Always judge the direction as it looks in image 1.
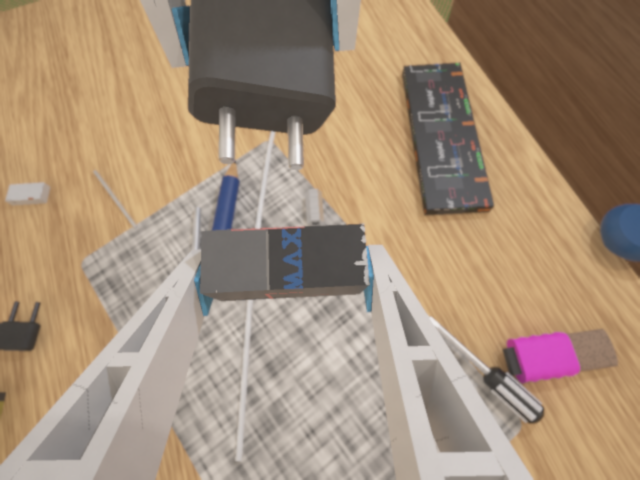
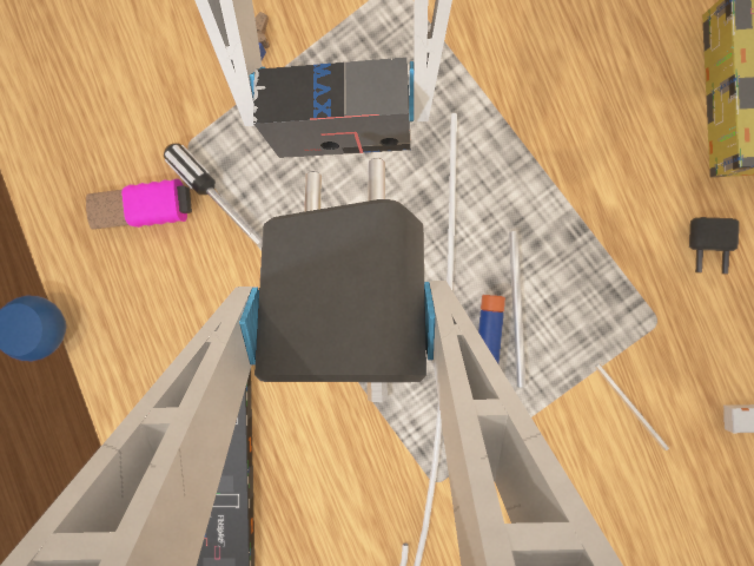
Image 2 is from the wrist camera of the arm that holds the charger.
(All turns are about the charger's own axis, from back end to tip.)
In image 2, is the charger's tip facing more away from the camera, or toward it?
Away

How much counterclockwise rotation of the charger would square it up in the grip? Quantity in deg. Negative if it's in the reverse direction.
+23

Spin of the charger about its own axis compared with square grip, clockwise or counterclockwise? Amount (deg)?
Clockwise, 23°
